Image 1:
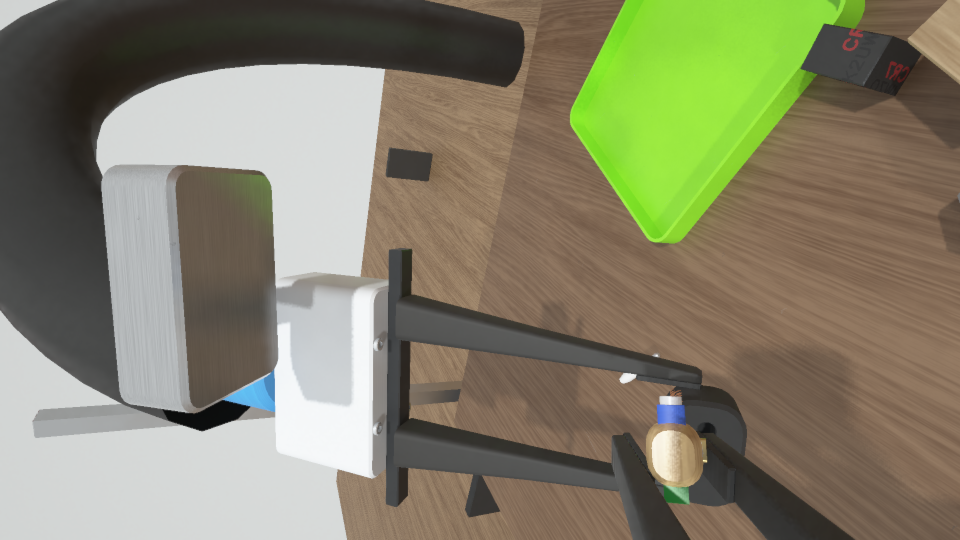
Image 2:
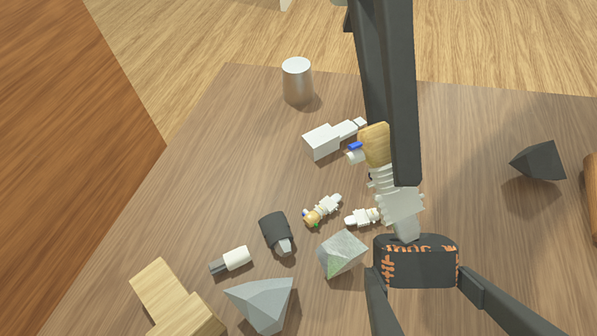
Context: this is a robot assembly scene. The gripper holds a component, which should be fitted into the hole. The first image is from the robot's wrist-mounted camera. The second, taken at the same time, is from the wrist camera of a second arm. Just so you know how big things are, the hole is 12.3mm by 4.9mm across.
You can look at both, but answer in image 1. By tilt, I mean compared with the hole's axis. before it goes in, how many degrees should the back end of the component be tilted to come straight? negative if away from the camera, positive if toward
-21°
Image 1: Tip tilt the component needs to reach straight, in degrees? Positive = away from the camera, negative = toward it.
-21°
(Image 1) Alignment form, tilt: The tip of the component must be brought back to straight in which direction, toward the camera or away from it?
The tip must be brought back 21° toward the camera.
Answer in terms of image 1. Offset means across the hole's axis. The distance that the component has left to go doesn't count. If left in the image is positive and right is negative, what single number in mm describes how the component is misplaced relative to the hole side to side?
+8 mm
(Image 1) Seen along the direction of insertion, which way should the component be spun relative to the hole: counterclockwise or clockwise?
It should be spun clockwise.
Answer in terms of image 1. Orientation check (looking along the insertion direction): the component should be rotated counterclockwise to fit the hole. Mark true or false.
False
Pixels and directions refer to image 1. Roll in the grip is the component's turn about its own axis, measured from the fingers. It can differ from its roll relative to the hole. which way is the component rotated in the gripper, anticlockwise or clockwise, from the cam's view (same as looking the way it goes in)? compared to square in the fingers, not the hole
clockwise
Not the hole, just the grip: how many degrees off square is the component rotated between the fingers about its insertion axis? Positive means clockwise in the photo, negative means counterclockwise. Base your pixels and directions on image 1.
3°
